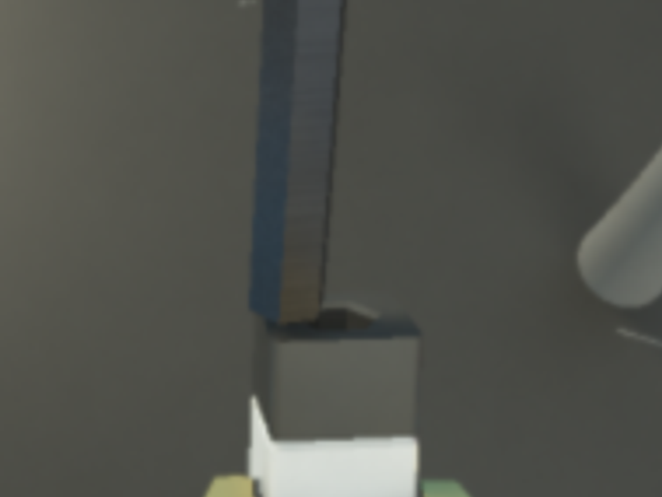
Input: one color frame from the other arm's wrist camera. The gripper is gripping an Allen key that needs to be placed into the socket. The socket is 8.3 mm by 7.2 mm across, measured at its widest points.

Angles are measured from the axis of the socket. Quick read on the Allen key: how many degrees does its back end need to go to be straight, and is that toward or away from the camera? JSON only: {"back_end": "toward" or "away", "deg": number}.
{"back_end": "away", "deg": 11}

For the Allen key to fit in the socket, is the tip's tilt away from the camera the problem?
Yes

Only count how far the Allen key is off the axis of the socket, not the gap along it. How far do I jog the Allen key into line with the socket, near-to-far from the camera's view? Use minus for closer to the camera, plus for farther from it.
+3.3 mm

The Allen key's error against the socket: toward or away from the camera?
Toward

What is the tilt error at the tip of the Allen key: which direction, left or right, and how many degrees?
Left, 2°

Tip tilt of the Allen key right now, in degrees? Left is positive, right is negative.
+2°

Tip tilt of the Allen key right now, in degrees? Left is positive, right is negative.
+2°

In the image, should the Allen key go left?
No

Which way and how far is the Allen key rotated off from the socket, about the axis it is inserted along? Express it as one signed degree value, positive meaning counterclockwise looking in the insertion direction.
+10°

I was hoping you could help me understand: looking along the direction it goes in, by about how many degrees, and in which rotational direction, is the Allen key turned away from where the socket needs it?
10° counterclockwise
